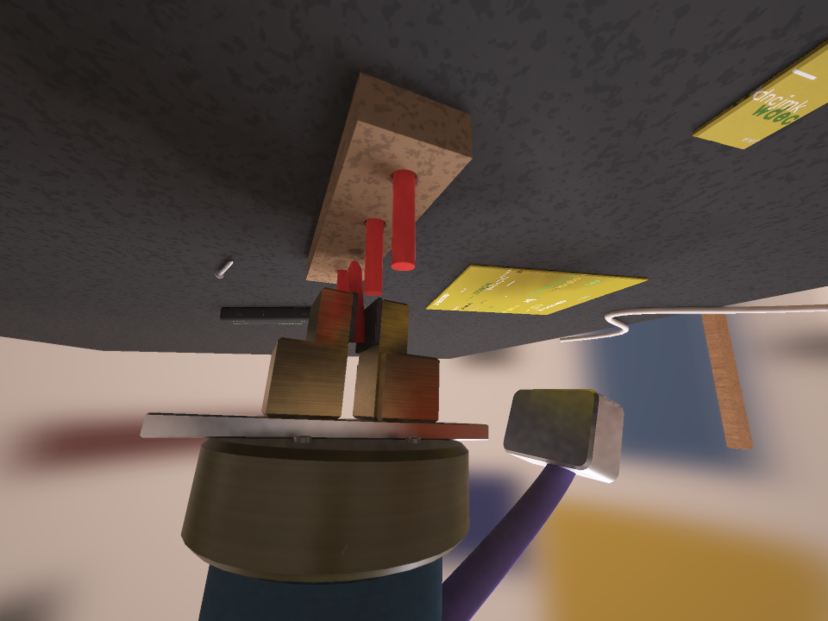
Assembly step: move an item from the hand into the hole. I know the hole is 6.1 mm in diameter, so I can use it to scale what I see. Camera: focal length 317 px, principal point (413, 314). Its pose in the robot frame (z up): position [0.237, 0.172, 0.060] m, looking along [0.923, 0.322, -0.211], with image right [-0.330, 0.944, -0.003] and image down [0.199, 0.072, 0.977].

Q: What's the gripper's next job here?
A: Swing the item's tail end 5° to the left and 7° toward the viewer, pivoting on its tip. Move the item 0.6 mm to the right and 2.4 mm toward the viewer. Then guide it straight in.

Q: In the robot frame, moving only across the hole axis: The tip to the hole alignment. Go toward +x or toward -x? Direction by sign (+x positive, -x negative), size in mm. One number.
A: -2.5

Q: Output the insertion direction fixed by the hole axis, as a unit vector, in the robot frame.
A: [0.00, 0.00, -1.00]

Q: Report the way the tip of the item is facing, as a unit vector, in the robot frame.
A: [-0.12, -0.10, -0.99]

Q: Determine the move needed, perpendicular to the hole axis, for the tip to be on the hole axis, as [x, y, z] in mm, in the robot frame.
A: [-2.5, 0.3, 0.0]
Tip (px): (354, 261)
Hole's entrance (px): (356, 252)
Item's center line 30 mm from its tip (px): (358, 338)
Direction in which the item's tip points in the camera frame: [-0.06, -1.00, 0.07]
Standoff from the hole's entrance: 2.9 mm
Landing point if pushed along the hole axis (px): (354, 254)
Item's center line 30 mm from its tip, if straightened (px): (351, 338)
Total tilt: 9°
